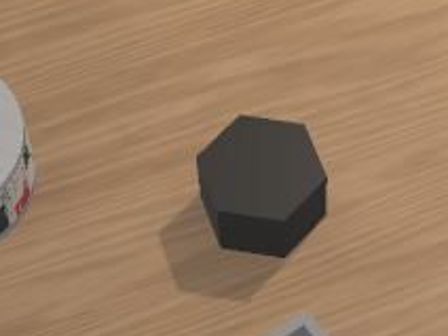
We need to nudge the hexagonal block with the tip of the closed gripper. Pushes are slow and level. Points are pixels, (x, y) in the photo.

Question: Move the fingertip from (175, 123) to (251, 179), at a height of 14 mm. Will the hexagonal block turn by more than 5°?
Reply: No
